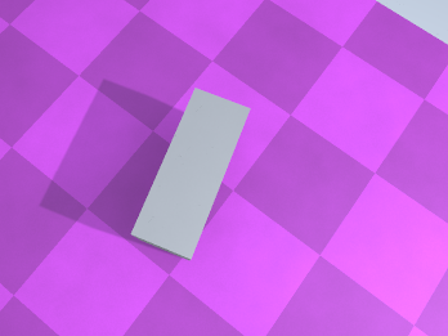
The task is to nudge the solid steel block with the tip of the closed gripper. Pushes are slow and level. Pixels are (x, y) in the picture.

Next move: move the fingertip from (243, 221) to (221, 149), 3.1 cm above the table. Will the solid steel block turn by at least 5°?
Yes.
